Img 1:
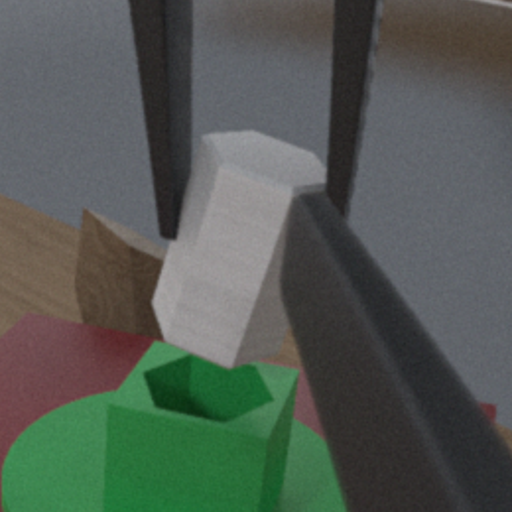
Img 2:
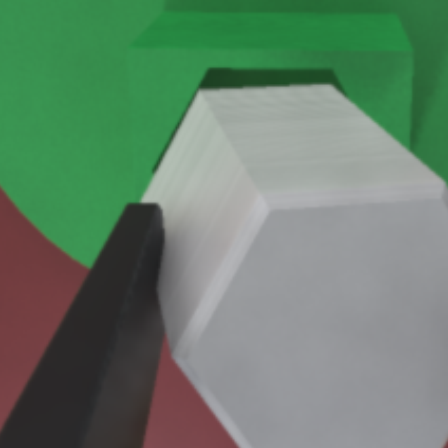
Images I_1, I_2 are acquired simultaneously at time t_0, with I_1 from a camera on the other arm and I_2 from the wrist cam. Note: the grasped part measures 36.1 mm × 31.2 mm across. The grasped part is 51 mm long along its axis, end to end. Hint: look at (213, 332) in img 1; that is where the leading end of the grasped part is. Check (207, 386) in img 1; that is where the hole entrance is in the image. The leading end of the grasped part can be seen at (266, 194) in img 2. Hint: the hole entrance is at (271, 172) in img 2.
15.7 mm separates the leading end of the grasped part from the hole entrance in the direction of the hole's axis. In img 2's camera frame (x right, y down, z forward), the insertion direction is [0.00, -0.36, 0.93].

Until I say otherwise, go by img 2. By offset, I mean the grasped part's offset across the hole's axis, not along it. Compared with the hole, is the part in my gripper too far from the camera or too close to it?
It's too close to the camera.

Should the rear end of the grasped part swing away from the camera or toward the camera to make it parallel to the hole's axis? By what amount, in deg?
away, 2°

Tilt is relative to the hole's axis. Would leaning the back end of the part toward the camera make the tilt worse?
Yes

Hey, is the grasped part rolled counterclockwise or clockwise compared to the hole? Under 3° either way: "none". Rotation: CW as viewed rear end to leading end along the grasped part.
none

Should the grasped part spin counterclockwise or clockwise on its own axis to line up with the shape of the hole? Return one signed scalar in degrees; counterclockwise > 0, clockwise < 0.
-1
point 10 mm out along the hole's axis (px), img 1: (210, 353)
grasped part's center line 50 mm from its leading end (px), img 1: (270, 160)
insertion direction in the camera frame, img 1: [0.01, 0.92, 0.39]
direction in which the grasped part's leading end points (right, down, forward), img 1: [-0.20, 0.86, 0.47]
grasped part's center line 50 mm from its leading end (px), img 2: (353, 339)
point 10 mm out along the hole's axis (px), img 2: (268, 190)
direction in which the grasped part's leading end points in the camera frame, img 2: [-0.22, -0.35, 0.91]
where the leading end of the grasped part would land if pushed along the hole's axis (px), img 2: (271, 164)
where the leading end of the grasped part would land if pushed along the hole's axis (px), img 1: (208, 384)

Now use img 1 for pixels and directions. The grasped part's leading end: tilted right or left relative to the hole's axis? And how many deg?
left, 12°

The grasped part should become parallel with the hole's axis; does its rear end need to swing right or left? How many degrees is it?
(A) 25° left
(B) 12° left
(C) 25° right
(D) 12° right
B
